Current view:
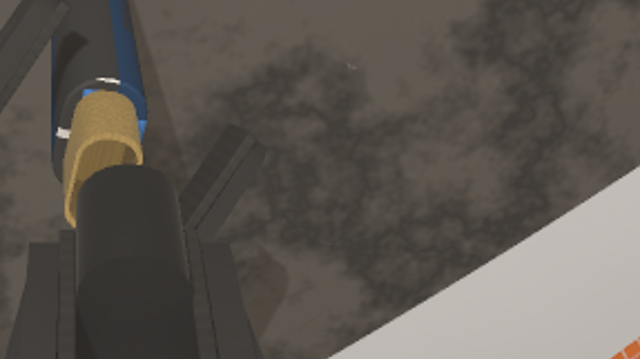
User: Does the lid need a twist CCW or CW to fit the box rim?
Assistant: It needs an 11° twist CW.
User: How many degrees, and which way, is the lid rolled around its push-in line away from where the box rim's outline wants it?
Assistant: 11° counterclockwise.
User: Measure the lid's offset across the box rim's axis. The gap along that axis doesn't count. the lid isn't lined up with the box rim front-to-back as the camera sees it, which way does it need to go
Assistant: back, away from the camera
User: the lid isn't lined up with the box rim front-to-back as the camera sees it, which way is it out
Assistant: forward, toward the camera
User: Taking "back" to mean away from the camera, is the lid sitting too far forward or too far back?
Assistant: too far forward
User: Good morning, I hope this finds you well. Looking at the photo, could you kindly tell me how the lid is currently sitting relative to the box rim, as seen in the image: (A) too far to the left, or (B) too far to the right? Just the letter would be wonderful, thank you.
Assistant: B
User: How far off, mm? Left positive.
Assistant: -3.2 mm
